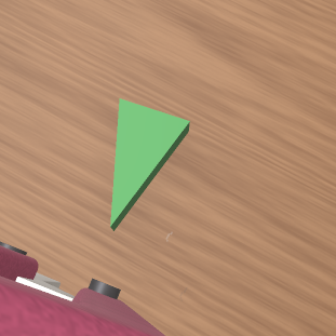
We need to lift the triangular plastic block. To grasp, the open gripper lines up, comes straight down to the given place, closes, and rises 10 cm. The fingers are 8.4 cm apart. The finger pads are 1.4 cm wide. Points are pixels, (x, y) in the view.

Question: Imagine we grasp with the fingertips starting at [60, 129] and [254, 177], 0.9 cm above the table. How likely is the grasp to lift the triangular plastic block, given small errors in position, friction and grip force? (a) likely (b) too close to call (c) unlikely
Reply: a
